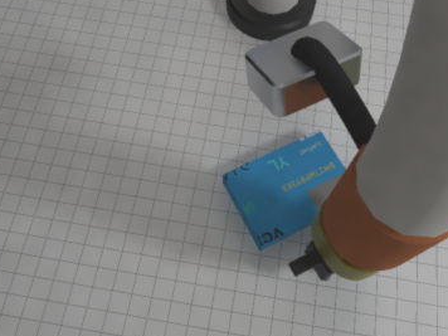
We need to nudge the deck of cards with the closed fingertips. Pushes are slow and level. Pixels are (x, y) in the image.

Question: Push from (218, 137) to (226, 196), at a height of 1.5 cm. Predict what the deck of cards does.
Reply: It slides, and turns counterclockwise by about 25° (seen from above).
